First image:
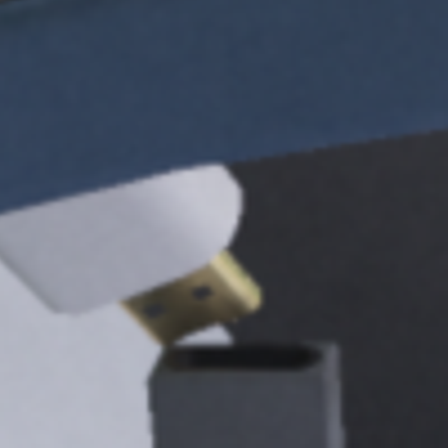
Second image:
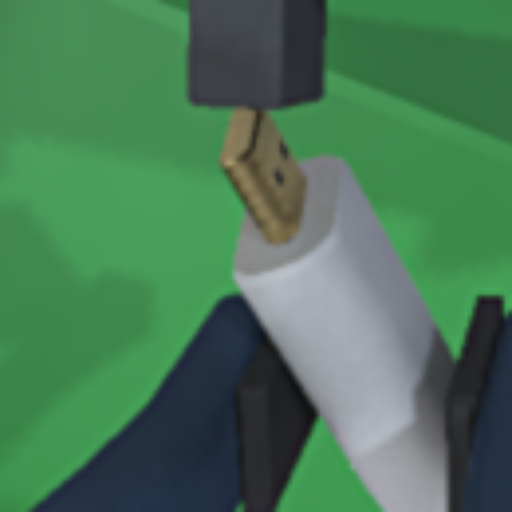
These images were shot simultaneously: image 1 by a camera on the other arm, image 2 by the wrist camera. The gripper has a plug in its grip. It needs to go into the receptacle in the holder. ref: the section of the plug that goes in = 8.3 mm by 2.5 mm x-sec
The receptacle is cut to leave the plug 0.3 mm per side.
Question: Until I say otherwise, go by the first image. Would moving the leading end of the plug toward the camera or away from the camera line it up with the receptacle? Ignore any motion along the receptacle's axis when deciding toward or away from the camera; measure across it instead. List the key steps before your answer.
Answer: The first image: tip at (208,319), receptacle at (243,357)
The second image: tip at (240,130), receptacle at (259,103)
Let g be the gap along the axis, d the offset away from the first image's camera, and s the offset to the right in the first image
s ≈ -2.0 mm
In the first image it looks 2.7 mm out along the axis: 0.91 g + 0.41 d = 2.7
In the second image it looks -1.2 mm across the axis (right is positive): -0.9 d - 0.44 s = -1.2
Solving: g = 1.9 mm, d = 2.3 mm
Final answer: toward
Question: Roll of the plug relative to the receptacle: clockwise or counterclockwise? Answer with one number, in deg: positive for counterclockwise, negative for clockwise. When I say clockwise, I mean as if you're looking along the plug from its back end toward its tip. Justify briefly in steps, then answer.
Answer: Across its tip, its midline runs from (156,338) to (262,298)
Matched to the receptacle, that would run from (156,341) to (262,296)
So it's rolled about 3° clockwise
Final answer: -3
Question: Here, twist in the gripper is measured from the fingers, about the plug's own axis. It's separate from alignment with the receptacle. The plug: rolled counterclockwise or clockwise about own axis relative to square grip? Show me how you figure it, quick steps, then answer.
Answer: Across its tip, its midline runs from (156,338) to (262,298)
Square in the fingers, that would run from (156,345) to (262,292)
So it's rolled about 9° clockwise
Final answer: clockwise
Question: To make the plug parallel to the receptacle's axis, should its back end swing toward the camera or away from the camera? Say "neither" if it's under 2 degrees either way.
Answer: away
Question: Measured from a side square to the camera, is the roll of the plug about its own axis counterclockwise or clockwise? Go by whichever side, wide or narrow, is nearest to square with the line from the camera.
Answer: clockwise
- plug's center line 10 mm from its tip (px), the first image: (118,220)
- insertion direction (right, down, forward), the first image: [0.00, 0.92, 0.40]
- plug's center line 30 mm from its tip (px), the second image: (428,448)
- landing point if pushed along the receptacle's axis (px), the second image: (240,100)
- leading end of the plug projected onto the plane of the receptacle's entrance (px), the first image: (211,345)
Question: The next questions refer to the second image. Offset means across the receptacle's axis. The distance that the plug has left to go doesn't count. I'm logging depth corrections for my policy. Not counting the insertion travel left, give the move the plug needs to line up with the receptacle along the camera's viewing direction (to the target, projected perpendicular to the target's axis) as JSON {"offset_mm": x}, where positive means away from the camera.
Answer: {"offset_mm": -2.8}
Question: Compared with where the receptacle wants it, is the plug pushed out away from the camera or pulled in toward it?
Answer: Pushed out
